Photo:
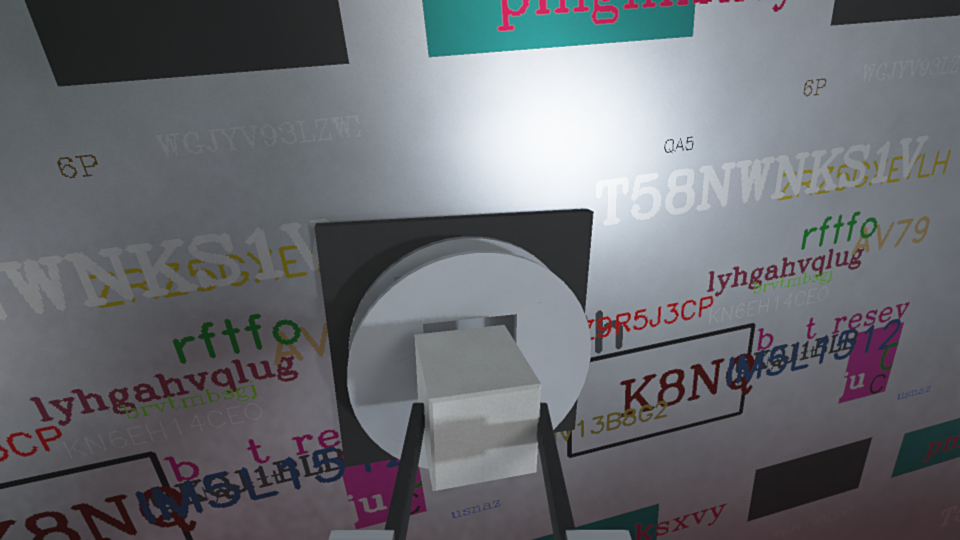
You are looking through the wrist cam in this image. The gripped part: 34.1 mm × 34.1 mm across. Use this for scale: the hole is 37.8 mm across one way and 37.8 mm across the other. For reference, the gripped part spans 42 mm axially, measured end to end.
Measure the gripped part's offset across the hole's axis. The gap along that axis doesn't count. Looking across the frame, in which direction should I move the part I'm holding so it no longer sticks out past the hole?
To the right.
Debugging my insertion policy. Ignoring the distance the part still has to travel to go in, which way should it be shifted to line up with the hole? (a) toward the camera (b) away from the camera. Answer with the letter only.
b
